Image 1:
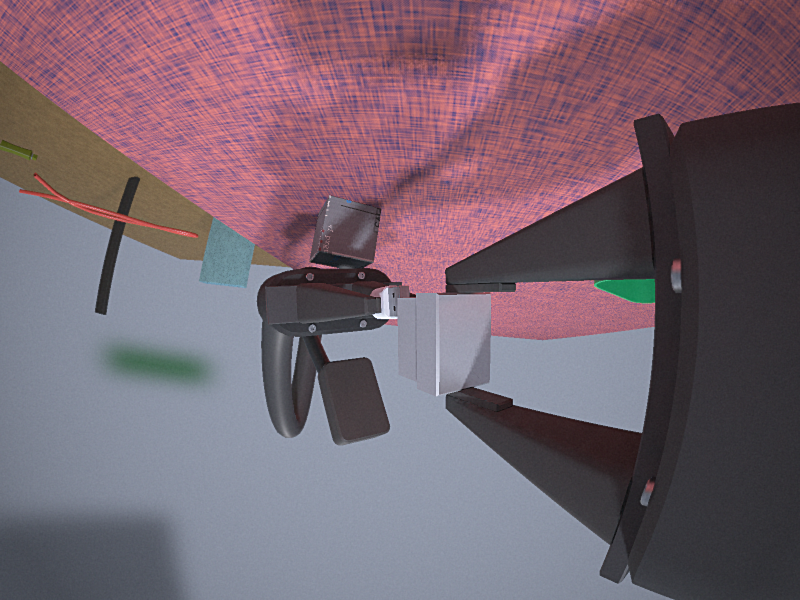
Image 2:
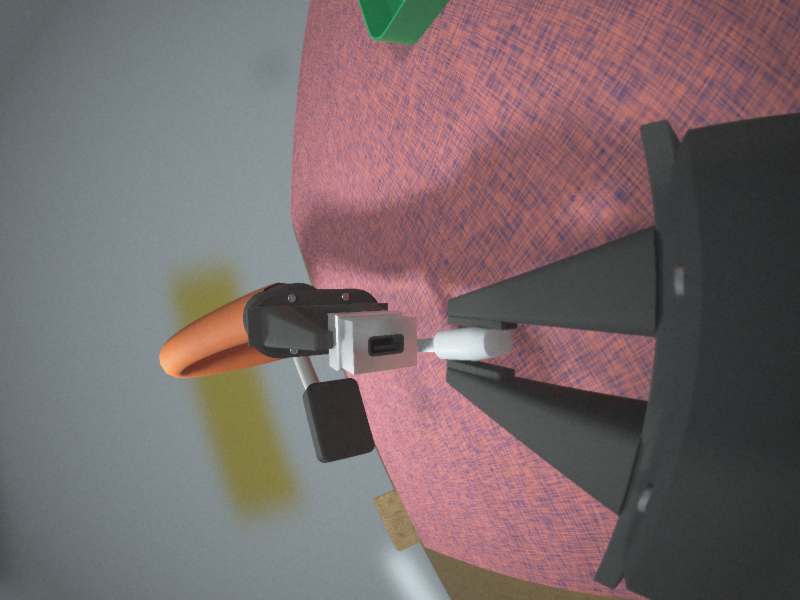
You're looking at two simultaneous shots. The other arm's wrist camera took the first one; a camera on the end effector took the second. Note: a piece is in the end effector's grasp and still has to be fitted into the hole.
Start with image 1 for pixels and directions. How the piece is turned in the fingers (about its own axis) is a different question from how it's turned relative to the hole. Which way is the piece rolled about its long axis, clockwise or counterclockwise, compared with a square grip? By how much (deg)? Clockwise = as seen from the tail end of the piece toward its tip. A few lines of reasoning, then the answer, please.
Across its tip, its midline runs from x=403, y=285 to x=405, y=316
Square in the fingers, that would run from x=403, y=285 to x=405, y=316
So it's rolled about 0°
Answer: 0°
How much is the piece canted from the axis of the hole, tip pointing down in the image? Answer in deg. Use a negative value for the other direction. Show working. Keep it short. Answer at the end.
Tip at x=404, y=301
20 mm back along its center line: x=387, y=302
If it were straight, that would be at x=380, y=300
The difference has a component of 1.6 px down in the image
At about 2.27 px/mm, that's 1.6 / 2.27 = 0.7 mm
Its tail end leans asin(0.7 / 20) = 2° that way, so its tip points up in the image
Answer: -2
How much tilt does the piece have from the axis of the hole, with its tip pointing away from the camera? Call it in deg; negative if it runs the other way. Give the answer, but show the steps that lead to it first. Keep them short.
Tip at x=404, y=301
20 mm back along its center line: x=387, y=302
If it were straight, that would be at x=380, y=300
The difference has a component of 6.2 px farther from the camera
At about 2.0 px/mm, that's 6.2 / 2.0 = 3.1 mm
Its tail end leans asin(3.1 / 20) = 9° that way, so its tip points closer to the camera
Answer: -9
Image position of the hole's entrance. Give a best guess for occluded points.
x=421, y=334
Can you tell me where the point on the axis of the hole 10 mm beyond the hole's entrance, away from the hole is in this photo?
x=406, y=332
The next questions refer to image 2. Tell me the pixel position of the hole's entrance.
x=386, y=345
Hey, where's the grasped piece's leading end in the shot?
x=431, y=344
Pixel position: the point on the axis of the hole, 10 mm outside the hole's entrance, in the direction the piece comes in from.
x=400, y=349
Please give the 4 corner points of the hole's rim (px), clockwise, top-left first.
x=370, y=339, x=401, y=336, x=401, y=350, x=371, y=353
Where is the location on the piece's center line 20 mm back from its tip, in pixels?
x=466, y=343
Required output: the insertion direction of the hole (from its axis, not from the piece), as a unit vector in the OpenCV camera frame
[-0.50, -0.02, 0.86]
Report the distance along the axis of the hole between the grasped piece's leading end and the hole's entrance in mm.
11.7 mm
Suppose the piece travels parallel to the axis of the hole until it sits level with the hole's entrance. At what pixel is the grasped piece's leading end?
x=413, y=340
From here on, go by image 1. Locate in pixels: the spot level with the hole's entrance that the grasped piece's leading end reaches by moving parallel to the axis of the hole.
x=422, y=301
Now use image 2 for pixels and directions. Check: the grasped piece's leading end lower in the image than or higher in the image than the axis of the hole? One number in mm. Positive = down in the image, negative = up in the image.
-4.4
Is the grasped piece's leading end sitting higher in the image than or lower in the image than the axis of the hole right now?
Higher
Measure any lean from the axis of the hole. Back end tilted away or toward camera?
toward
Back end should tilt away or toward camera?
away
